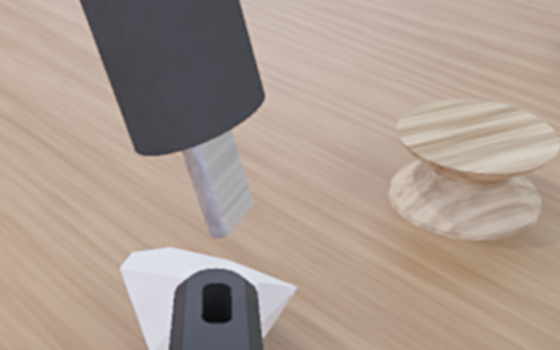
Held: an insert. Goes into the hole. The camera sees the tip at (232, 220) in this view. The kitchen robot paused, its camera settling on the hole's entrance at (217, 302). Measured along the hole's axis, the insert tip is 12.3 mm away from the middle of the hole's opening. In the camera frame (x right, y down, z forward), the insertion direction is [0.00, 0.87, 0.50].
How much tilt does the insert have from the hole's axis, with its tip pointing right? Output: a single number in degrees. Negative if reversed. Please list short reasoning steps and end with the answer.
Tip at (232, 220)
20 mm back along its center line: (183, 64)
If it were straight, that would be at (234, 57)
The difference has a component of 51.6 px left
At about 8.91 px/mm, that's 51.6 / 8.91 = 5.8 mm
Its back end leans asin(5.8 / 20) = 17° that way, so its tip points right
=> 17
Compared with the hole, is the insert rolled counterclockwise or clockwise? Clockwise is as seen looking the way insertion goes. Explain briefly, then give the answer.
Across its tip, its midline runs from (223, 220) to (241, 219)
Matched to the hole, that would run from (222, 223) to (242, 217)
So it's rolled about 26° clockwise
=> Clockwise
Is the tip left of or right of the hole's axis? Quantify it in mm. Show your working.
Tip at (232, 220), hole at (217, 302)
Gap along the axis ≈ 12.3 mm
Pushed straight in, it lands at (231, 304)
Its miss has a component of 14.7 px right
Scale that way ≈ 7.49 px/mm
Offset = 14.7 / 7.49 = 2.0 mm
=> Right, 2.0 mm
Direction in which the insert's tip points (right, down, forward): [0.29, 0.83, 0.47]
